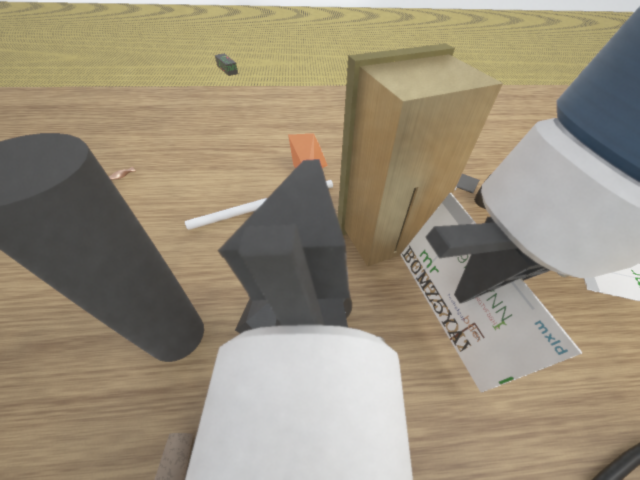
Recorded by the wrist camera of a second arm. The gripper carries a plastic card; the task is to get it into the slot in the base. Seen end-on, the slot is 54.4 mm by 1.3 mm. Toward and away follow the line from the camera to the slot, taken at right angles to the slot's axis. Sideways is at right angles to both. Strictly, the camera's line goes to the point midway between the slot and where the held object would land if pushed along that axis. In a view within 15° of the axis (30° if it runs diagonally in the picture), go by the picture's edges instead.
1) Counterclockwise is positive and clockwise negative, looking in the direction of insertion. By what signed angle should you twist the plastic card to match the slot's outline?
+16°

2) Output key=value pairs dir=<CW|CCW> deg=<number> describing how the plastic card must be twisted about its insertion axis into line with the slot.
dir=CCW deg=16

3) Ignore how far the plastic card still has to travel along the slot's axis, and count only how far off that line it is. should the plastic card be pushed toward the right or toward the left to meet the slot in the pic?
toward the left

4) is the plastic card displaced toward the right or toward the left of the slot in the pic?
toward the right

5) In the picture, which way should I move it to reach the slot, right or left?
left

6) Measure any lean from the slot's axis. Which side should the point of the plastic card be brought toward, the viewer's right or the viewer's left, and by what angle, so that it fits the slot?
The viewer's left, 5°

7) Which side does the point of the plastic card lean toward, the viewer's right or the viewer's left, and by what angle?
The viewer's right, 5°
